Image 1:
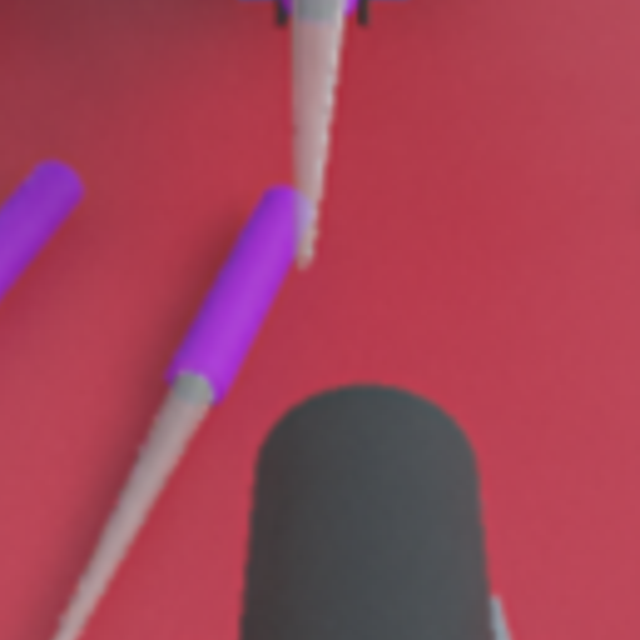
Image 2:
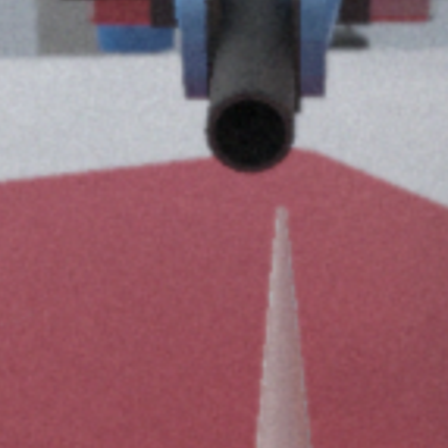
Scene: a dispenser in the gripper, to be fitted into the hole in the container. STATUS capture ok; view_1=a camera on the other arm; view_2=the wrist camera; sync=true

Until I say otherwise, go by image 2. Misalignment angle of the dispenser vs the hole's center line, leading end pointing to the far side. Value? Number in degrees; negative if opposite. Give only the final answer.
0
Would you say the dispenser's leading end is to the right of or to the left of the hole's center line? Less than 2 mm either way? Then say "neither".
Right
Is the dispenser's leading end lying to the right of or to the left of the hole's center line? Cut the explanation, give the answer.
Right
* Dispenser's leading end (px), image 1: [303, 261]
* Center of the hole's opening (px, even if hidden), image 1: [366, 476]
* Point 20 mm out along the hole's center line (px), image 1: [366, 295]
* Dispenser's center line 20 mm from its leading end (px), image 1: [310, 136]
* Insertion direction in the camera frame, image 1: [0.00, 0.37, -0.93]
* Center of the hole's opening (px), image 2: [250, 133]
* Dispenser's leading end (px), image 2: [281, 210]
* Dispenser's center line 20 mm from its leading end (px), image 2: [282, 293]
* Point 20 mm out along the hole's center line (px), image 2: [246, 193]
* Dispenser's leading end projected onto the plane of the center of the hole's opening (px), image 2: [281, 133]
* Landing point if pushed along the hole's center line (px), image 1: [289, 477]
